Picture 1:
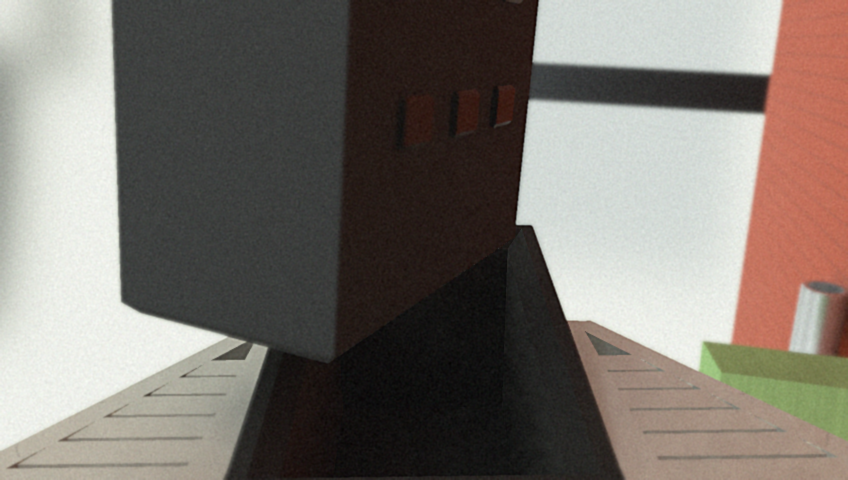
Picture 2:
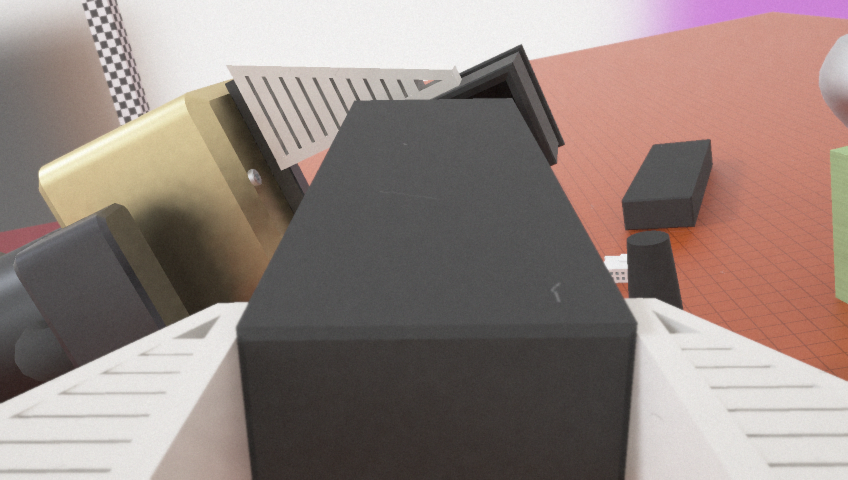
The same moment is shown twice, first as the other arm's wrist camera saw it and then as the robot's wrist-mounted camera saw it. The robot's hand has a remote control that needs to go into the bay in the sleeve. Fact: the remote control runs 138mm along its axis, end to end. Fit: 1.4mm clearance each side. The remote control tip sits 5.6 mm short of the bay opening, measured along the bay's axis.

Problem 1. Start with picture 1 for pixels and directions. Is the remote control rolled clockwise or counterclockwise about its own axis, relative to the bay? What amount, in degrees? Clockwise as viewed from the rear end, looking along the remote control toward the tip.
25° clockwise
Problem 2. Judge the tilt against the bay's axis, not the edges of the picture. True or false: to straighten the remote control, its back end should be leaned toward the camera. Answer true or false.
true
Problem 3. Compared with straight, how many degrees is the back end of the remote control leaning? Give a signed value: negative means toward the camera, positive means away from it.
+8°
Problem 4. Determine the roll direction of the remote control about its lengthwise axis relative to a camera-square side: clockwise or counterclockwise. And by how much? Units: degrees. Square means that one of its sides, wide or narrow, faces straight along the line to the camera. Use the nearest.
28° clockwise
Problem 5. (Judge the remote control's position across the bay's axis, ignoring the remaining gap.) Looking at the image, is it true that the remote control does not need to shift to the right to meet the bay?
No
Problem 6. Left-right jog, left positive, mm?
-7 mm
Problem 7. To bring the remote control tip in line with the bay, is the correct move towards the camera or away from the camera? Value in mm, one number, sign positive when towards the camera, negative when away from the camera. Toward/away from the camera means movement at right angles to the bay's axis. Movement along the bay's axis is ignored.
0
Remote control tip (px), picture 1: [354, 273]
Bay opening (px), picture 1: [421, 319]
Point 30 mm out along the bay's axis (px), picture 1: [417, 19]
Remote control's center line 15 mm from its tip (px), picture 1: [361, 122]
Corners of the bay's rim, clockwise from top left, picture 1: [332, 236], [508, 234], [569, 457], [276, 461]
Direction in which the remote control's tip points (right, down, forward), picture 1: [-0.07, 0.96, 0.26]
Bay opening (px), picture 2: [448, 152]
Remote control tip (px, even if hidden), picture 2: [433, 135]
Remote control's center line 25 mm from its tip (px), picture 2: [433, 157]
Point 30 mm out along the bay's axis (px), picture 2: [431, 179]
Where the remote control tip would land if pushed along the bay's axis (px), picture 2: [436, 131]
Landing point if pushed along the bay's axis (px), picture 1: [356, 322]
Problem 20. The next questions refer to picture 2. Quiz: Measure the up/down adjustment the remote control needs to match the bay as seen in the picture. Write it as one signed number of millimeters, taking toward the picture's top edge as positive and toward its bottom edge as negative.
-6 mm
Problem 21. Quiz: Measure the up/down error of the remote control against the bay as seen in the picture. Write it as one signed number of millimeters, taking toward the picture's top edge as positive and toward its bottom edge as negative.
+6 mm
